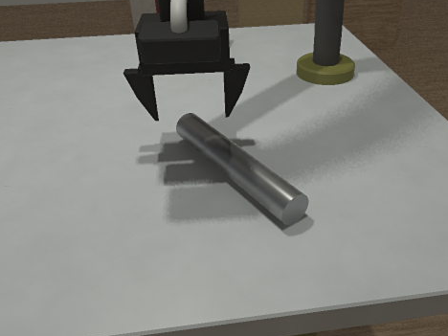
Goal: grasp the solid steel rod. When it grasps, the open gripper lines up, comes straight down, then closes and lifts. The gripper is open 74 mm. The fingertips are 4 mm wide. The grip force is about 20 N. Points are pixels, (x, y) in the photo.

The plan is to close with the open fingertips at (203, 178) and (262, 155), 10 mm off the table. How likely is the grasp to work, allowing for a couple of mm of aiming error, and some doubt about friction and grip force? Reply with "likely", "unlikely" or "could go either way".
likely
